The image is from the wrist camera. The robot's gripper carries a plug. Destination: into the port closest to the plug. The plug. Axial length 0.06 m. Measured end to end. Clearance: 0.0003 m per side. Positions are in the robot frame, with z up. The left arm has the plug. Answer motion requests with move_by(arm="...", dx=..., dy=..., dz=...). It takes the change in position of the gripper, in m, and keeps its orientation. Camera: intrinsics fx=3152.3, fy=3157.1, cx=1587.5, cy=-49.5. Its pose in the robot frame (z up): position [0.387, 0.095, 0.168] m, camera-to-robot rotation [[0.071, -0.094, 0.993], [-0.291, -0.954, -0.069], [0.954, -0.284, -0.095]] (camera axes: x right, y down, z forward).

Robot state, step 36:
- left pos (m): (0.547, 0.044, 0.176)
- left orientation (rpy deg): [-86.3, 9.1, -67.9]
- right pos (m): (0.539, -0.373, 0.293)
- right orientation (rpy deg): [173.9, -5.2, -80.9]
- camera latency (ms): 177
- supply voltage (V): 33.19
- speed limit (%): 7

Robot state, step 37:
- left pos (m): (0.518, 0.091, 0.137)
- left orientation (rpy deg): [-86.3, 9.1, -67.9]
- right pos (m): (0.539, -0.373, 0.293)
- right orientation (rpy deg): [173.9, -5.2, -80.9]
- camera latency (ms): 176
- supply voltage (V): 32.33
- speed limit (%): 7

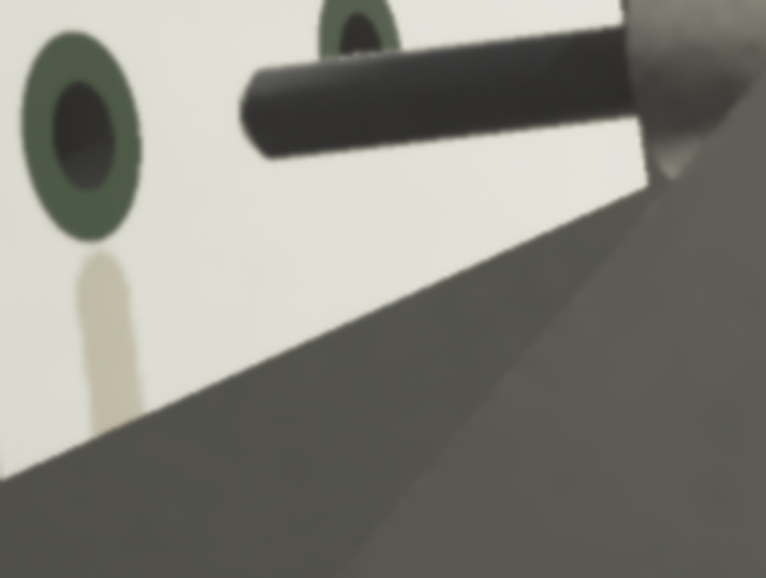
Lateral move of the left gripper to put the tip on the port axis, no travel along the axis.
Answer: move_by(arm="left", dx=0.000, dy=0.000, dz=0.000)
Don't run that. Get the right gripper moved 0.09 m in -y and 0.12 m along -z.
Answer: move_by(arm="right", dx=0.000, dy=-0.090, dz=-0.120)
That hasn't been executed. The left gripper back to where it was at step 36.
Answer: move_by(arm="left", dx=0.029, dy=-0.047, dz=0.039)
